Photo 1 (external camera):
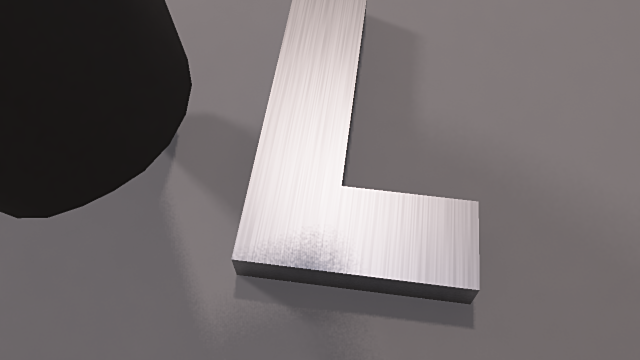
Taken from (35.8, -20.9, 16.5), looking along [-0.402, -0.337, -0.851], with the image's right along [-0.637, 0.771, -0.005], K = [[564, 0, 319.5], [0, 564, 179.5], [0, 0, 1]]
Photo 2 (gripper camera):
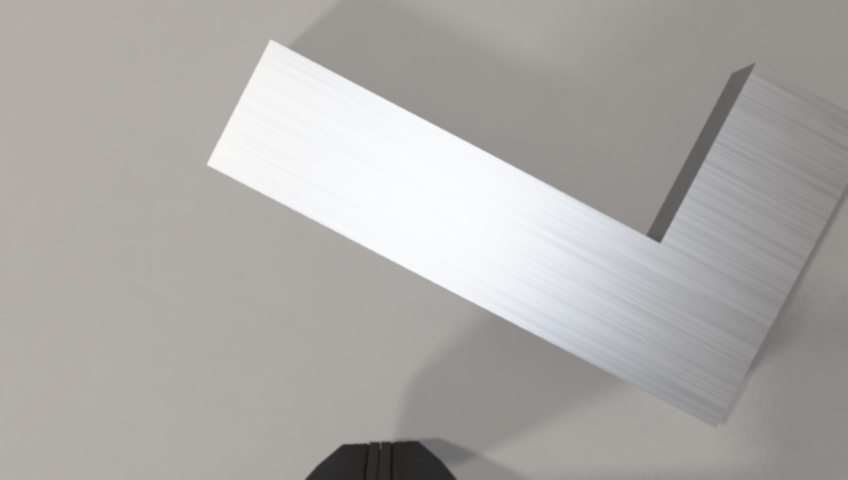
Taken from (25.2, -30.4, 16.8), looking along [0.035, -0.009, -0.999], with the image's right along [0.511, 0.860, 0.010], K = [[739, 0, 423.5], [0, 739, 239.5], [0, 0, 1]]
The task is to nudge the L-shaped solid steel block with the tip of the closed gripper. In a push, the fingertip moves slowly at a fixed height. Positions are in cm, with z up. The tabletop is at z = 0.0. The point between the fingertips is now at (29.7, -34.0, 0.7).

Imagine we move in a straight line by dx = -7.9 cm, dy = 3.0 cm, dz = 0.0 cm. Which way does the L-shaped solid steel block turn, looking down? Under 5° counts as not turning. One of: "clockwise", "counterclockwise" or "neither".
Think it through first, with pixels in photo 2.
The push goes from (382, 473) to (315, 91).
In photo 2, it goes mostly up.
The center of mass is at (561, 222).
The push's line passes left of the center of mass.
Pushing up, left of the center of mass, turns it clockwise.
Answer: clockwise

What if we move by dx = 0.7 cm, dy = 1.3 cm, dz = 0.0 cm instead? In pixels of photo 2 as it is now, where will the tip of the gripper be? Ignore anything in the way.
(447, 471)
